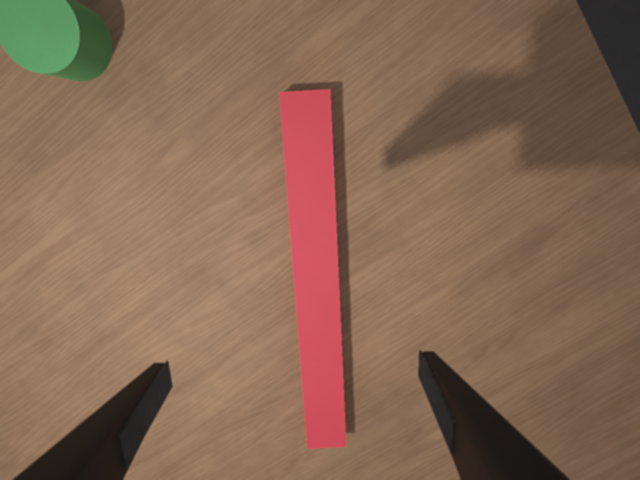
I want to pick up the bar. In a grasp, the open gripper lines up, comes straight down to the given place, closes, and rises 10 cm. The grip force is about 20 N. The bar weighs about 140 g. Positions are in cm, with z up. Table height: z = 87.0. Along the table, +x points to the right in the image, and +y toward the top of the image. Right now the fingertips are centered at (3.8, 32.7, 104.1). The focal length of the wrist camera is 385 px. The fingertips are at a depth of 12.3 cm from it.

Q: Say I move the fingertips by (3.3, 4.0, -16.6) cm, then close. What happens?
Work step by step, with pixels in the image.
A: Open fingertips: (297, 182) and (409, 177)
Their height above the table: 0.5 cm
Way in: a finger hits the bar at (296, 177).
Answer: A finger hits the bar on the way in.

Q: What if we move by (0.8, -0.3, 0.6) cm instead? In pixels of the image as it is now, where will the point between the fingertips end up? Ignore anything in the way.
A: (319, 389)

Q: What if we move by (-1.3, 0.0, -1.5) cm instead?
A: (261, 343)

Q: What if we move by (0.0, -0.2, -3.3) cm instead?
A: (299, 323)

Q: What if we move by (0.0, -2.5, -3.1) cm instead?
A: (299, 375)

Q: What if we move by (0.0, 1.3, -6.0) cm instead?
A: (300, 267)

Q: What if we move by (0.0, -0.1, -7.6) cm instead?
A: (302, 282)

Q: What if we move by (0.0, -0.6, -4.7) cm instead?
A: (300, 316)

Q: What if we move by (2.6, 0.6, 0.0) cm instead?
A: (376, 350)
